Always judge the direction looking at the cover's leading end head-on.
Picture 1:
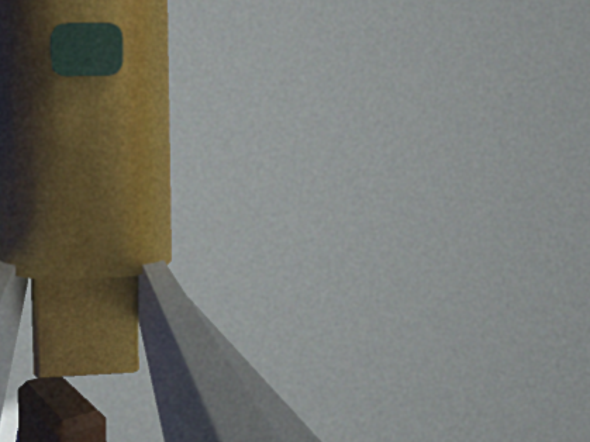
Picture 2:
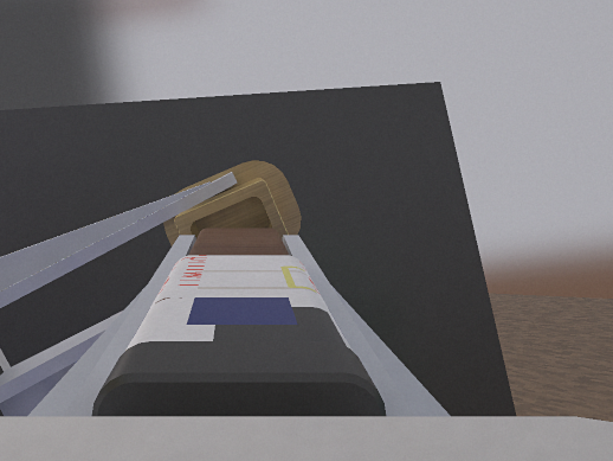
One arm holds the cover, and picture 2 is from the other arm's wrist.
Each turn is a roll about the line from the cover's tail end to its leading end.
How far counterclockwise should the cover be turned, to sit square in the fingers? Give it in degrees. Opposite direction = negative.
+4.4
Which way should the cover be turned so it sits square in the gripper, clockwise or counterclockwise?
counterclockwise
